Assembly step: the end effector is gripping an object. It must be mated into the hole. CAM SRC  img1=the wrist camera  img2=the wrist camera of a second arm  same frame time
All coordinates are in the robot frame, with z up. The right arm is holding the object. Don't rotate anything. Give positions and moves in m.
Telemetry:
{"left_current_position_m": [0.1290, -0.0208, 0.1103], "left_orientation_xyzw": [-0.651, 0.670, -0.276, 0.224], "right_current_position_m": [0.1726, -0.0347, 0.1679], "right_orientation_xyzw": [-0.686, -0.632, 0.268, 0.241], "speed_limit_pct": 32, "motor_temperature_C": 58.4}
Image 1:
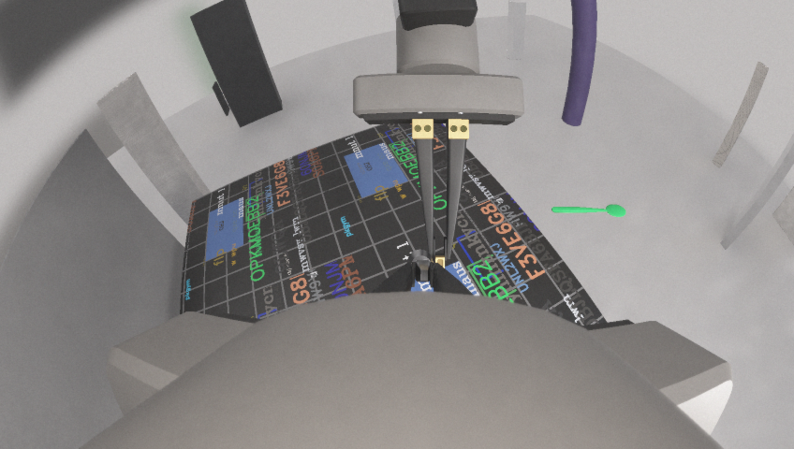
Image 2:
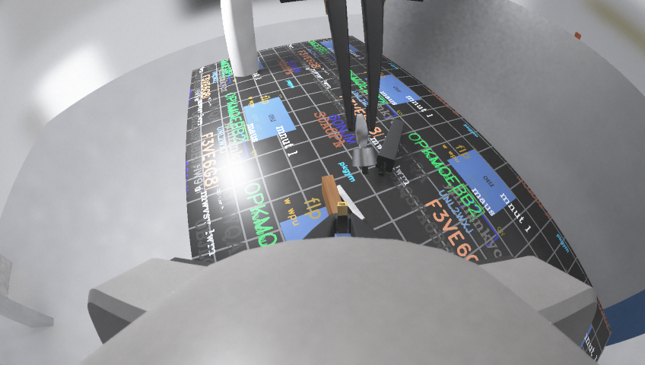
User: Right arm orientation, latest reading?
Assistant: [-0.686, -0.632, 0.268, 0.241]
